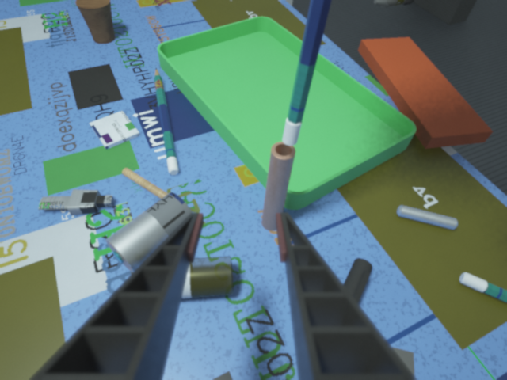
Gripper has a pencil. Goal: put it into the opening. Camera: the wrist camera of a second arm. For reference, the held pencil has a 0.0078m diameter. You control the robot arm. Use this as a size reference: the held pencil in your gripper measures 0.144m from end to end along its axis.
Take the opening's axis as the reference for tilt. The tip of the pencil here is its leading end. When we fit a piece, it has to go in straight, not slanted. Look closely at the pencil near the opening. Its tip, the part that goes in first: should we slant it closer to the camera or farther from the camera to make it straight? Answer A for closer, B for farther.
B
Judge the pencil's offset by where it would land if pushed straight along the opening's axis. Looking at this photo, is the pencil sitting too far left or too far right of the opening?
It's sitting too far right.
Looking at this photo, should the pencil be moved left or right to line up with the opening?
It should be moved left.
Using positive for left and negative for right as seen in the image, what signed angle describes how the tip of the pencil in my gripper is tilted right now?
2°
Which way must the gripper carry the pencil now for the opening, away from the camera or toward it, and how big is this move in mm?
Away from the camera, 3.8 mm.
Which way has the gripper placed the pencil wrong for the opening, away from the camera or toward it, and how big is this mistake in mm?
Toward the camera, 3.8 mm.
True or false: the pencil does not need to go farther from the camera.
False
